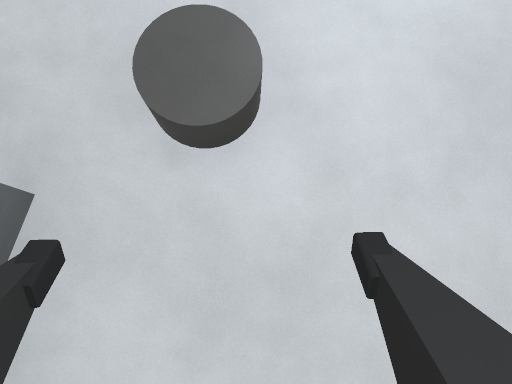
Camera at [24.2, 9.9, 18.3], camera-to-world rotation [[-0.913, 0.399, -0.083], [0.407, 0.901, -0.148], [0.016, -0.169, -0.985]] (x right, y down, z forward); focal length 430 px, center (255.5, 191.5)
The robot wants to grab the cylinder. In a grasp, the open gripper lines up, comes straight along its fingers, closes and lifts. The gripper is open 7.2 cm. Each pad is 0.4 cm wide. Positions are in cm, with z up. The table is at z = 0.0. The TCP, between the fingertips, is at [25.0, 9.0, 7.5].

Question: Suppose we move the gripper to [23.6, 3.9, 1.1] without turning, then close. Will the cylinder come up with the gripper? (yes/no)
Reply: no

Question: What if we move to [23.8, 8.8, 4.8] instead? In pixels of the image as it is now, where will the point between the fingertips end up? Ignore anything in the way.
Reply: [248, 229]

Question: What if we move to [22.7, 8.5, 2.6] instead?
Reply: [271, 213]

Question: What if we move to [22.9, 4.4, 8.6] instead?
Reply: [207, 36]

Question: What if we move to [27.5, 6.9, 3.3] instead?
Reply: [128, 225]

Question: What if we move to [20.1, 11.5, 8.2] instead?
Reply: [435, 256]

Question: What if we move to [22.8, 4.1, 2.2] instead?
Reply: [224, 115]

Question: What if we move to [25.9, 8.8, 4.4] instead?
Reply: [188, 256]
